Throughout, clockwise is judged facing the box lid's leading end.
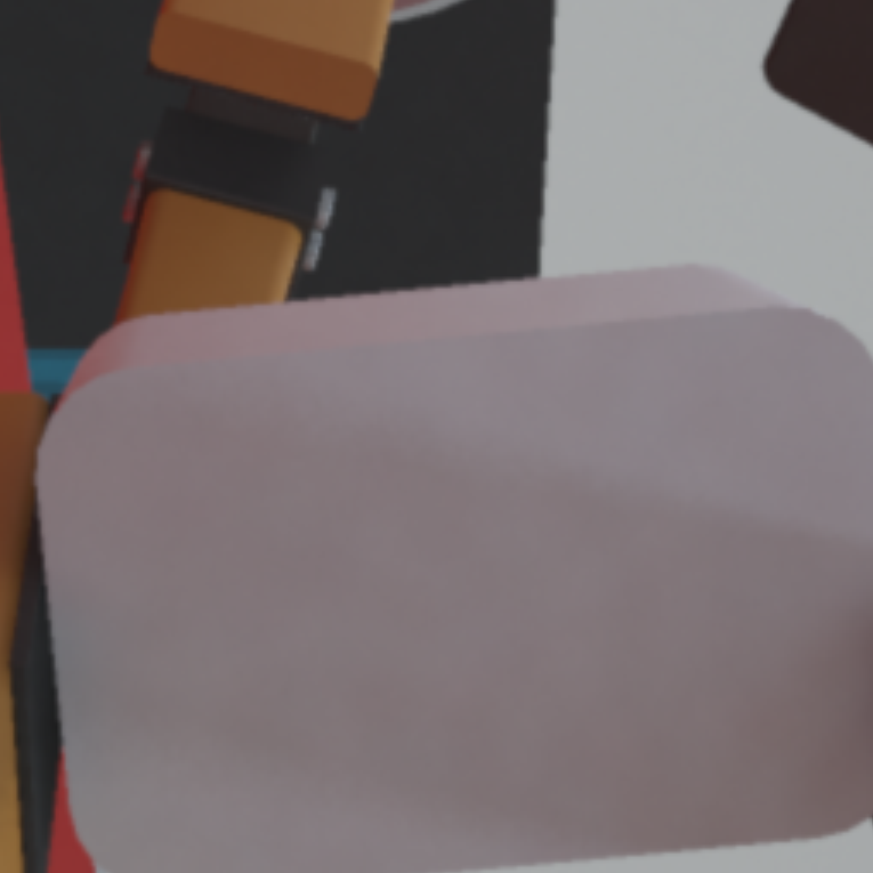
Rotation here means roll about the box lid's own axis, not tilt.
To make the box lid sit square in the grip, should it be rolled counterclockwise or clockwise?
Counterclockwise
